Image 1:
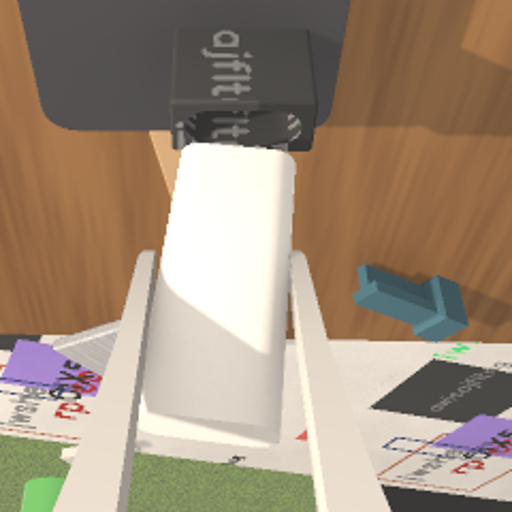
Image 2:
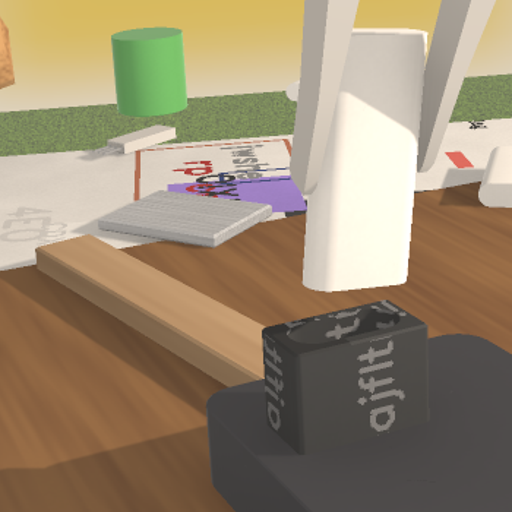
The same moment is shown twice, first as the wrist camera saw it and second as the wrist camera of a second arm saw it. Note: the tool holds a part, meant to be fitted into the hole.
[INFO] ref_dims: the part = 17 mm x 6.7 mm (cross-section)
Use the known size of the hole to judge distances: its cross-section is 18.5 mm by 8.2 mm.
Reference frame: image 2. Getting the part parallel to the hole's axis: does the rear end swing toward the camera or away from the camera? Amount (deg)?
toward, 3 degrees
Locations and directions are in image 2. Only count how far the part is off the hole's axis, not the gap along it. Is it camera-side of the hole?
Yes.
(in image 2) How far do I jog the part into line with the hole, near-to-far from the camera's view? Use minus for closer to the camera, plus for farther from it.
+1 mm
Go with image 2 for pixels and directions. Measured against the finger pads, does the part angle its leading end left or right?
left
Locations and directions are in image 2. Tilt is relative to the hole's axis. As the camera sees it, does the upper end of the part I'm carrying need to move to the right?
No
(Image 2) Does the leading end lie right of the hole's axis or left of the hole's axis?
right
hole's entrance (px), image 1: (243, 128)
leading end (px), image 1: (238, 160)
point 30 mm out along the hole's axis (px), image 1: (247, 310)
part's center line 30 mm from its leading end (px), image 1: (213, 362)
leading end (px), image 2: (354, 281)
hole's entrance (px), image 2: (344, 325)
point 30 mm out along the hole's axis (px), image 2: (337, 136)
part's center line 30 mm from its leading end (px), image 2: (369, 83)
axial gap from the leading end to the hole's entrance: 8 mm
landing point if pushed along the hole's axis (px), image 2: (356, 329)
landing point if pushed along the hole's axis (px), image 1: (237, 119)
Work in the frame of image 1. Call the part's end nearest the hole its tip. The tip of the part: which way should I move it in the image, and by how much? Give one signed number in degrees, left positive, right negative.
7°
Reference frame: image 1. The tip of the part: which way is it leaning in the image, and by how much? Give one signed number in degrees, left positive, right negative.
-7°
